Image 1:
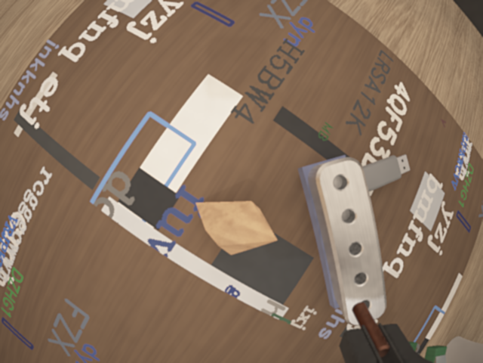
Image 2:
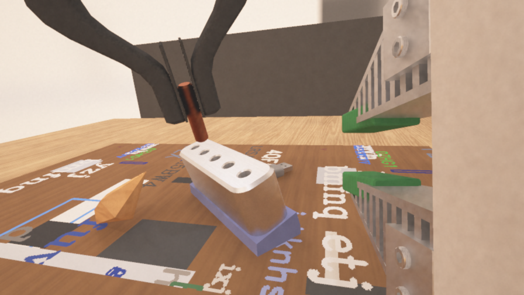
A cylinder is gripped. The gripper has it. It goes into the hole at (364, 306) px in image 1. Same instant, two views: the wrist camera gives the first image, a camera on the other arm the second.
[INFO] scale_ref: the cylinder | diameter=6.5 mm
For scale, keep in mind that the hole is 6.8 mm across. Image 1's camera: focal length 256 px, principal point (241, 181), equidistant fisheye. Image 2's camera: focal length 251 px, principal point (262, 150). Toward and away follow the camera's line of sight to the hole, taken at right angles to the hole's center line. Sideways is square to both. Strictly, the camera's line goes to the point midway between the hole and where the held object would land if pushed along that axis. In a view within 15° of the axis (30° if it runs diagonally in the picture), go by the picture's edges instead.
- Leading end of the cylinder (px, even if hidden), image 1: (358, 306)
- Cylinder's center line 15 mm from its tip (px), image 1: (370, 328)
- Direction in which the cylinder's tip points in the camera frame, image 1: [0.04, -0.20, 0.98]
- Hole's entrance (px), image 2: (244, 173)
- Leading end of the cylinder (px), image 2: (202, 139)
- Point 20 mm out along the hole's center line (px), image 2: (230, 137)
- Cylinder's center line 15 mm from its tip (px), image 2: (193, 112)
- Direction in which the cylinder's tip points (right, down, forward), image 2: [0.14, 0.82, 0.56]
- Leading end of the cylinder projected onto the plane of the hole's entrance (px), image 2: (217, 173)
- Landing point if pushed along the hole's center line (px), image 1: (346, 288)
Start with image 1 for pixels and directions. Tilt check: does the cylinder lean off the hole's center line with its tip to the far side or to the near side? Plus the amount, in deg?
11° to the near side
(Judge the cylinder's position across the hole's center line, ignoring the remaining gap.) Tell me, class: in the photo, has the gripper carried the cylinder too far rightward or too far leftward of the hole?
It has carried it too far leftward.
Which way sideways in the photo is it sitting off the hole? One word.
left
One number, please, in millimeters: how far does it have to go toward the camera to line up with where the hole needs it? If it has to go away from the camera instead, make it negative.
-16.7 mm
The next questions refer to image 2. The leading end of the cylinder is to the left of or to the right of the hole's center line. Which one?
Left
